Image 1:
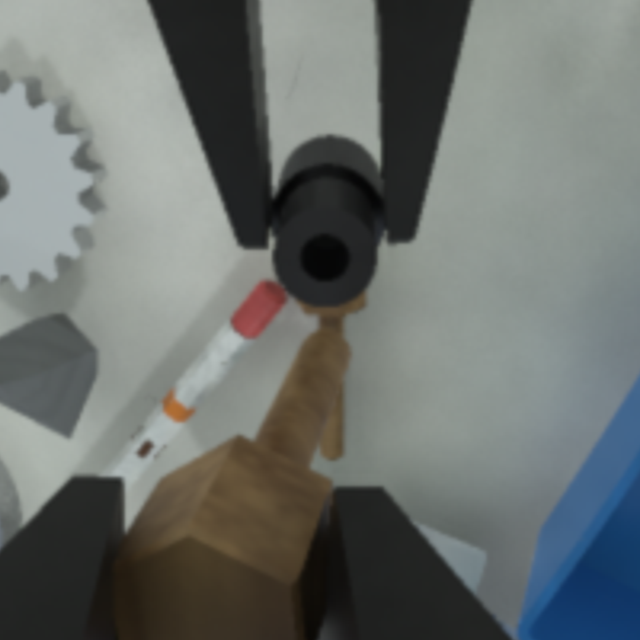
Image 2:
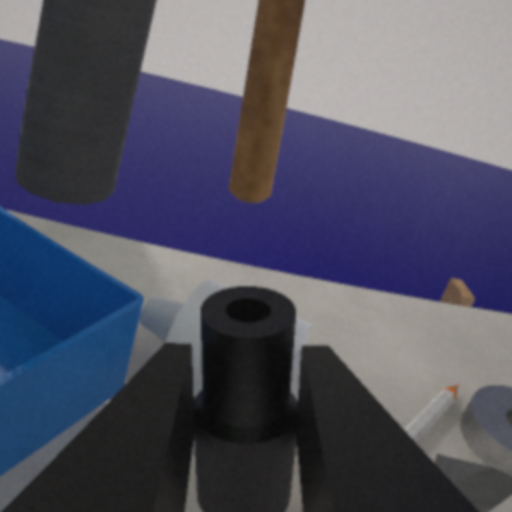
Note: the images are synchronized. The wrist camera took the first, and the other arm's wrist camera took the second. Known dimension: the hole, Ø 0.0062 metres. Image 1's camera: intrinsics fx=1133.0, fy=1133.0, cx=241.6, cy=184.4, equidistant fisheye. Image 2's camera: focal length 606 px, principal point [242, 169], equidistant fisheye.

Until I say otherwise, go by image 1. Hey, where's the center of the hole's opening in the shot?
[324, 258]
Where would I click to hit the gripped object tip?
[326, 350]
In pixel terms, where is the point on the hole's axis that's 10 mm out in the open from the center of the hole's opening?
[322, 283]
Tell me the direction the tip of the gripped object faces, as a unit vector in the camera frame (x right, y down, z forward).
[0.23, -0.23, 0.95]
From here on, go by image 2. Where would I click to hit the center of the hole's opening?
[248, 310]
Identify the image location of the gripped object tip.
[248, 197]
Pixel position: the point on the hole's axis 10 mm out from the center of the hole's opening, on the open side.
[249, 244]
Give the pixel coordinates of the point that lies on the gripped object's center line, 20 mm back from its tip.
[273, 51]
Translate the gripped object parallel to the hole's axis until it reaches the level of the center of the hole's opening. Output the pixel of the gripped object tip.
[246, 284]
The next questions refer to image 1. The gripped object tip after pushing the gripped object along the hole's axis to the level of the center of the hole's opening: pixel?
[329, 309]
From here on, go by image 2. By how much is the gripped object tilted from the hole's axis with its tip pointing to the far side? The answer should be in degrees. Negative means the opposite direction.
+0.1
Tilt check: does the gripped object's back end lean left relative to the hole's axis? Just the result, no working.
No
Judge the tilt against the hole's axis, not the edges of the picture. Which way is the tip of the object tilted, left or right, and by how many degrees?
Left, 7.9 degrees
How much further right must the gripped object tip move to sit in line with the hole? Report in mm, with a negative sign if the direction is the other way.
+0.3
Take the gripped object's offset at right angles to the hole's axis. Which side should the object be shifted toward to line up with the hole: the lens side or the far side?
the lens side
